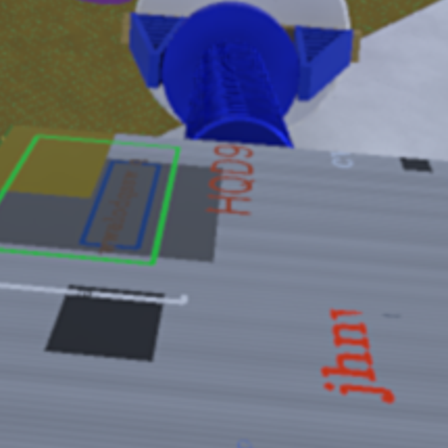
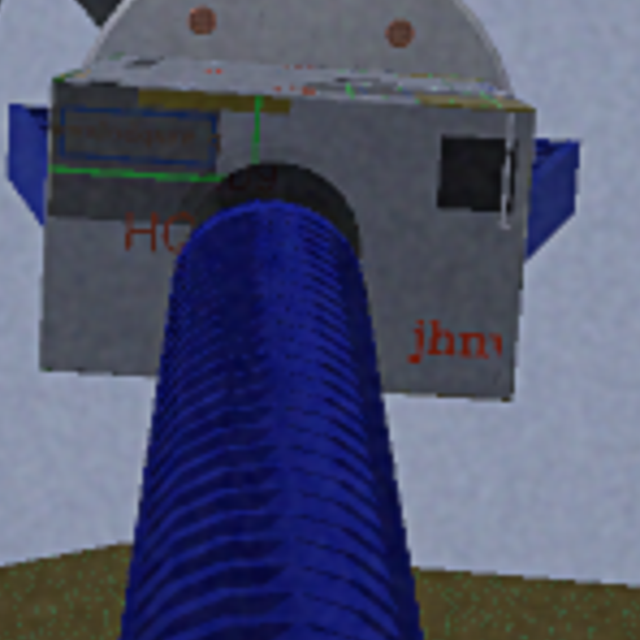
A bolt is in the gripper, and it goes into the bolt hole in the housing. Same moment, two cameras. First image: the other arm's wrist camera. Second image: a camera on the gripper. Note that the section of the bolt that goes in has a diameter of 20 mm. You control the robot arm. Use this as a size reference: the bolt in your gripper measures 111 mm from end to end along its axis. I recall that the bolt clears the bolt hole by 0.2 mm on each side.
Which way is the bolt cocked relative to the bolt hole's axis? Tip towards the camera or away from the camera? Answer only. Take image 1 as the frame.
towards
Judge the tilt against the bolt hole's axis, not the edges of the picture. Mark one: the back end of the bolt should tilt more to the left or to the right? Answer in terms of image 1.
right
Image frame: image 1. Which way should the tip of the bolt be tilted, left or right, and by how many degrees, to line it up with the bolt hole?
Left, 2 degrees
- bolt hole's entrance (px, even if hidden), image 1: (233, 270)
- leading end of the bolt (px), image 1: (239, 176)
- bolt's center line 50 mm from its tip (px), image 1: (233, 109)
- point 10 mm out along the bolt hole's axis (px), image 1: (236, 230)
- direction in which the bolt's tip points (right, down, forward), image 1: [-0.02, 0.12, -0.99]
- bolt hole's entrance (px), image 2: (274, 250)
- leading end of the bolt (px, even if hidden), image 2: (267, 289)
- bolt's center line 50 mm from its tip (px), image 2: (269, 534)
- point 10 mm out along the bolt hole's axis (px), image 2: (272, 264)
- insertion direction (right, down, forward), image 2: [0.02, -0.14, 0.99]
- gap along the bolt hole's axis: 26.2 mm
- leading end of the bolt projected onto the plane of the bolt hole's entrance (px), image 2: (272, 249)
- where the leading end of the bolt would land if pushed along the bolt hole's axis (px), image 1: (234, 270)
